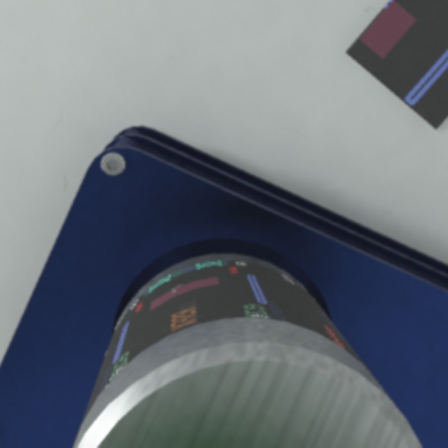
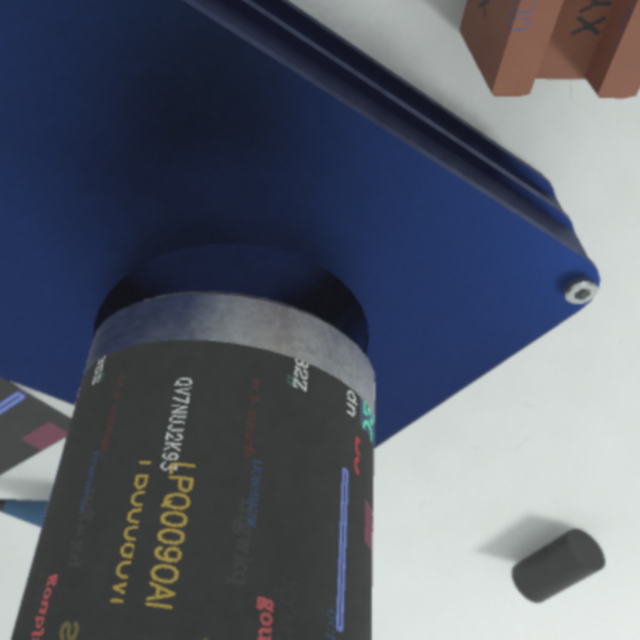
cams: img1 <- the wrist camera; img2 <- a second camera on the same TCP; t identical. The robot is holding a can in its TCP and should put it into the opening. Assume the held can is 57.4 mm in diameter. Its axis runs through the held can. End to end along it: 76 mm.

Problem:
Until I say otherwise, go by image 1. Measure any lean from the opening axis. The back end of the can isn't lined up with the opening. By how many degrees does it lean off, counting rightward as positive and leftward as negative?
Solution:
+5°
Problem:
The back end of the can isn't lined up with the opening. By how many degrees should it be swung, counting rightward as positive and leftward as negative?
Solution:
-5°
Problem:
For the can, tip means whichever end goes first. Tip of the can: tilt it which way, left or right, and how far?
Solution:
5° to the right
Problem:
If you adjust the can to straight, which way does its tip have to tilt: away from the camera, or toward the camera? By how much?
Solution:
Toward the camera, 12 degrees
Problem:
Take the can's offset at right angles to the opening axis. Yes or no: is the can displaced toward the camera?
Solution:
No
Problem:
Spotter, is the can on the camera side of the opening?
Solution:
No
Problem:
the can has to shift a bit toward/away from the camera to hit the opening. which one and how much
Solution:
toward, 2.0 mm
